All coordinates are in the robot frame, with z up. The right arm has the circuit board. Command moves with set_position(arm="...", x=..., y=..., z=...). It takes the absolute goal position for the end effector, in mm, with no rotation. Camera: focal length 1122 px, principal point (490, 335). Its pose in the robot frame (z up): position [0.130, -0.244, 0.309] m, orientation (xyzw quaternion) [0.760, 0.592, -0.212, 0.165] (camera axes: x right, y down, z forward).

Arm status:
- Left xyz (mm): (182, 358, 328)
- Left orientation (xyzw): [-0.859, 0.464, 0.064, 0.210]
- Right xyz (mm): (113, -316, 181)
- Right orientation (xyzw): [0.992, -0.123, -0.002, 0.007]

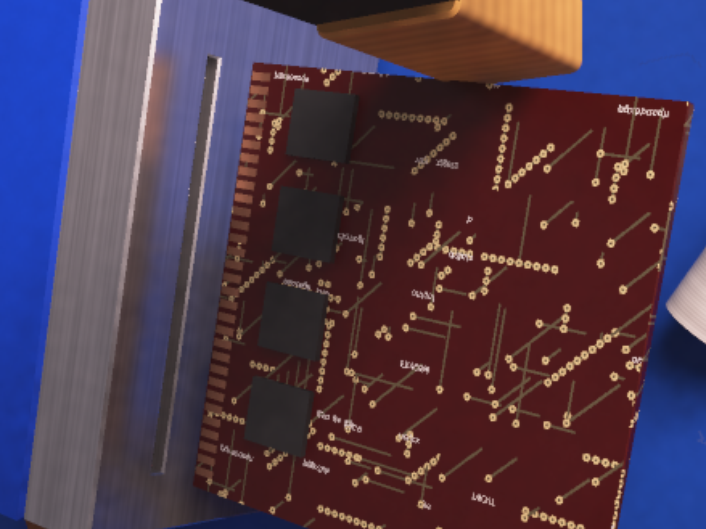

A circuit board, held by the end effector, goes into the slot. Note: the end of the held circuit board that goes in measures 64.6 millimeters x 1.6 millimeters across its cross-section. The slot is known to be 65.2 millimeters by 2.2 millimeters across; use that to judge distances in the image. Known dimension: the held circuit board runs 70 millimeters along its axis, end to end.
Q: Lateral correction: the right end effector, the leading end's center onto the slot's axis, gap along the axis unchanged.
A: set_position(arm="right", x=113, y=-316, z=181)
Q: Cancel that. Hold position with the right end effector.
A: set_position(arm="right", x=113, y=-316, z=181)
